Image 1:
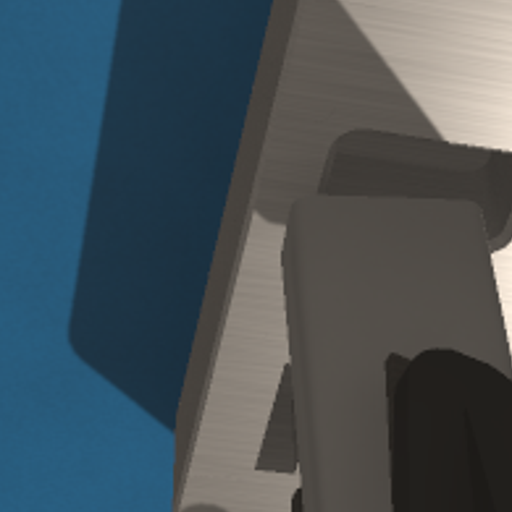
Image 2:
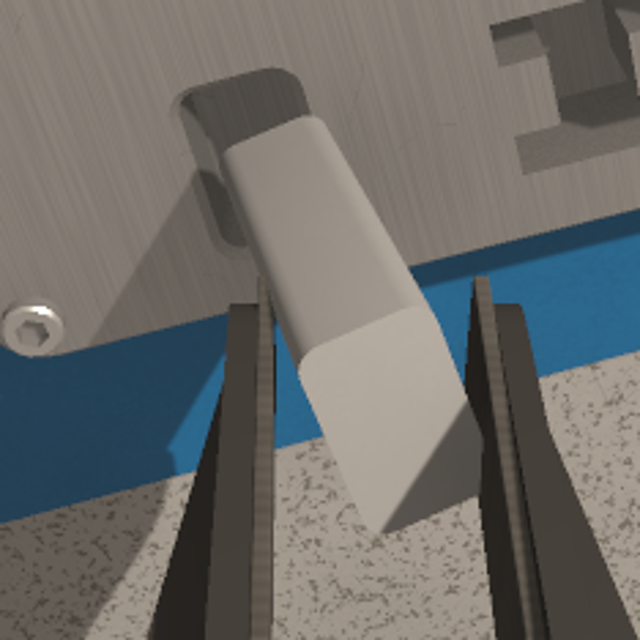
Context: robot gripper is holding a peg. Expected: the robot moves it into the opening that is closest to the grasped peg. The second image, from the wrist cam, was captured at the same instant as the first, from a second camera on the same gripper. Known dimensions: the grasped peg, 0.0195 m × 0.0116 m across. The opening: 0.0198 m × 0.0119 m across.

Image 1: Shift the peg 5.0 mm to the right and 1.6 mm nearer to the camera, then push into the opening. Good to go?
No. Swing the peg's back end 11° nearer to the camera, pivoting on its tip. Turn it 5° clockwise, as seen from its back end. Then make that move, and push it straight in.
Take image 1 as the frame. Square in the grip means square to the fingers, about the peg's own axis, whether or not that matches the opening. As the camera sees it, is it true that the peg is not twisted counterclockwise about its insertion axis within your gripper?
No
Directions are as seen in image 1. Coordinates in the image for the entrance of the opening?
[424, 194]
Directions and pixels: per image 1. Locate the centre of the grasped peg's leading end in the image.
[380, 234]
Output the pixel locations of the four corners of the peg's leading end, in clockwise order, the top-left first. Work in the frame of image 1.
[293, 194], [486, 200], [461, 272], [278, 267]
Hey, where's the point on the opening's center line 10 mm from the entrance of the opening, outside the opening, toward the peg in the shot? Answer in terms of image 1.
[434, 257]
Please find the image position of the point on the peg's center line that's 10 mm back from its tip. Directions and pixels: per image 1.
[391, 313]
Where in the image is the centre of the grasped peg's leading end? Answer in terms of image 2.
[299, 211]
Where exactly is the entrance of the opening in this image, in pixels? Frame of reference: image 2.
[256, 167]
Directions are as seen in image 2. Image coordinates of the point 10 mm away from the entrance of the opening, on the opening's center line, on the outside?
[260, 221]
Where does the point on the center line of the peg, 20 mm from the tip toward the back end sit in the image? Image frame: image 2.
[344, 307]
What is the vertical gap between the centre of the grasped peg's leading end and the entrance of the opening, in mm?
3.6
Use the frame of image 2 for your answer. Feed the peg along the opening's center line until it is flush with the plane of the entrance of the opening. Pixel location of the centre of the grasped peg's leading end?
[296, 192]
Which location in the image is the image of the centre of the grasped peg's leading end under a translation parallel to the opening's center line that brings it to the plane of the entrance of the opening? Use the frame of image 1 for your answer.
[377, 212]
